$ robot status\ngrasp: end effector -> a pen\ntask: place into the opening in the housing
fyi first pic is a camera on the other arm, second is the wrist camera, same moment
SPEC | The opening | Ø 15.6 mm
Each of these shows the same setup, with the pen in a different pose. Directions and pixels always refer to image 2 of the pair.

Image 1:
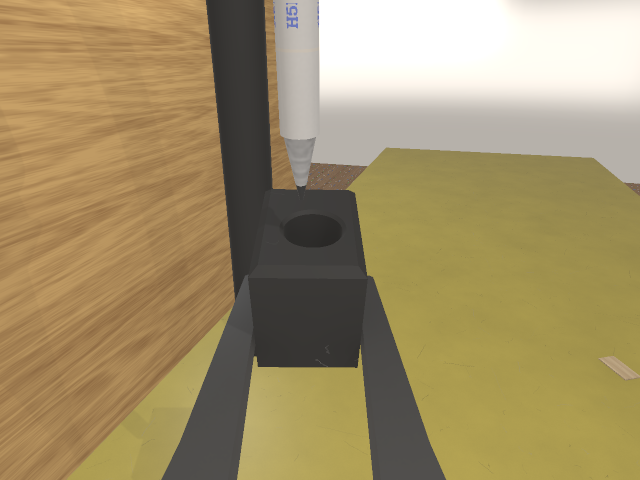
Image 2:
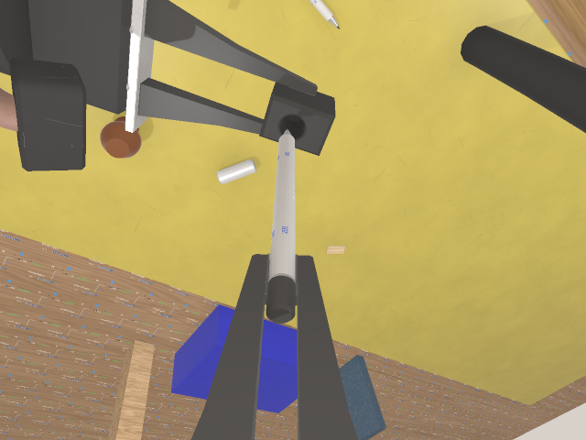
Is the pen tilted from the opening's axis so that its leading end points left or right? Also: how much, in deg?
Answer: 4 degrees left
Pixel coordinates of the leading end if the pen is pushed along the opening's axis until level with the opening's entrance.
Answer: (288, 122)
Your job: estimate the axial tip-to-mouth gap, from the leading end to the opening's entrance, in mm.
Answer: 10.1

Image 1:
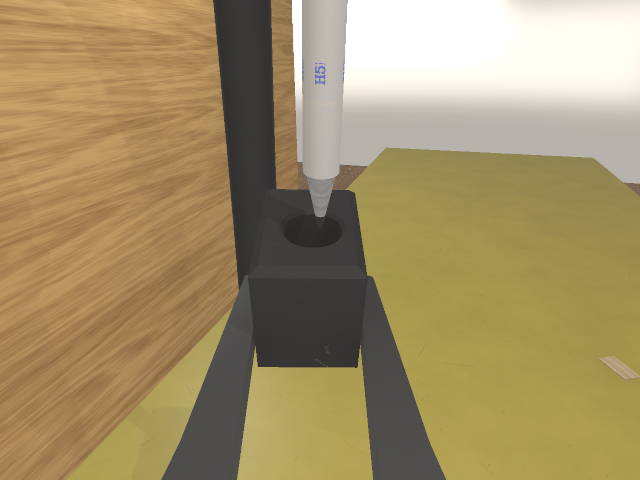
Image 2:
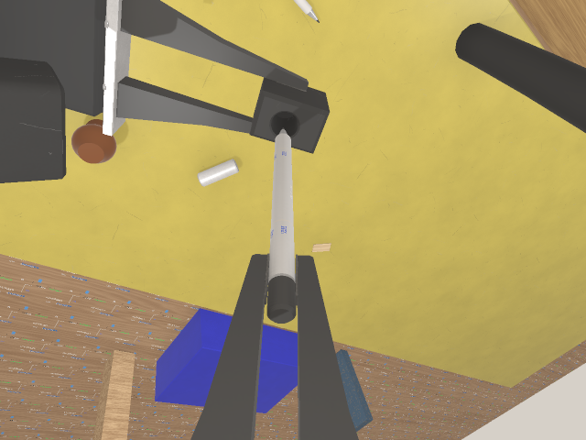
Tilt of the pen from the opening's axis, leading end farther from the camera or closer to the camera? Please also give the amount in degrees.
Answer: 0 degrees
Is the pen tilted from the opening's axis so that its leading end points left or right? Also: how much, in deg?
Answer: 1 degree left
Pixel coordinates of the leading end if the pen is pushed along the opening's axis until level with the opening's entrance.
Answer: (283, 128)
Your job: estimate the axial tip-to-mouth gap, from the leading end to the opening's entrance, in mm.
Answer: 0.2

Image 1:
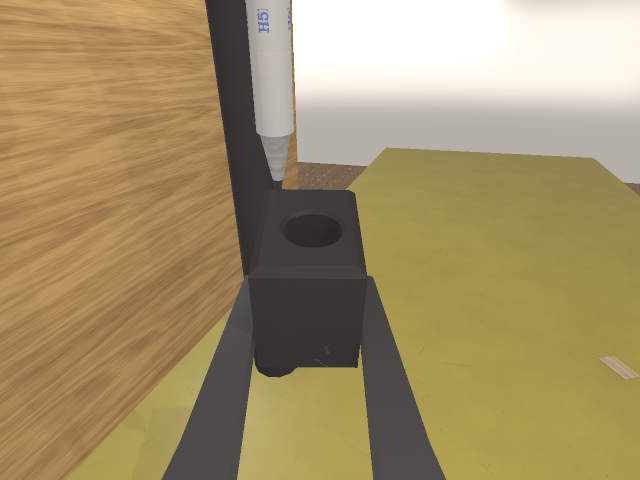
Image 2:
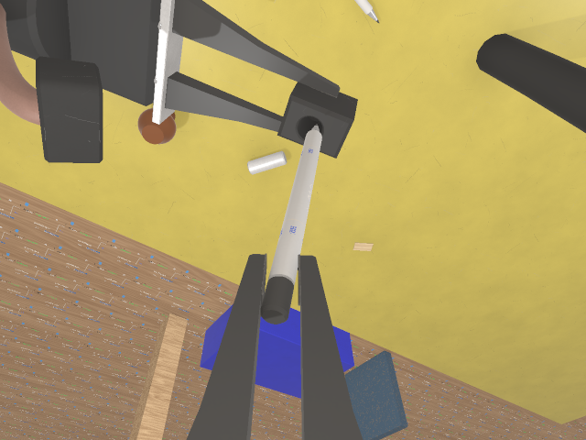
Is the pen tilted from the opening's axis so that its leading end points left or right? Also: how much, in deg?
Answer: 3 degrees left
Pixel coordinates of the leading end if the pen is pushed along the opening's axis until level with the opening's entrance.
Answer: (319, 118)
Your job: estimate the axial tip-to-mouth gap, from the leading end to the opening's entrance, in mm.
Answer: 8.5
